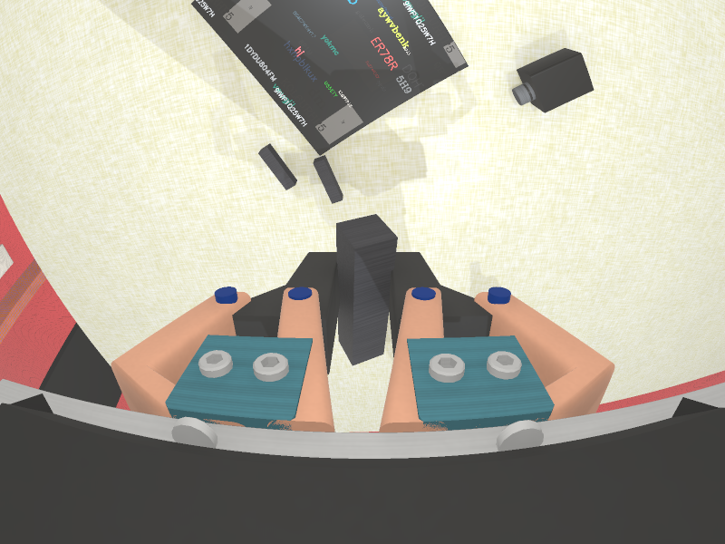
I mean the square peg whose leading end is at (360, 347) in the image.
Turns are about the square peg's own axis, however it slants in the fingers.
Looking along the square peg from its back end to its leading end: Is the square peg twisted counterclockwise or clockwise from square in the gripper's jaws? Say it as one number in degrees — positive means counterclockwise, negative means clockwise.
+26
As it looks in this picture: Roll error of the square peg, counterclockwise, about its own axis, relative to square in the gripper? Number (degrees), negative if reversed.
+26
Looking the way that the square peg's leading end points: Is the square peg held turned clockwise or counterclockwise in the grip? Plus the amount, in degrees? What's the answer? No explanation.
Counterclockwise, 26°
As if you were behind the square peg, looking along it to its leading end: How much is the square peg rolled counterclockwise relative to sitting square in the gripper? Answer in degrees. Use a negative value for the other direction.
+26
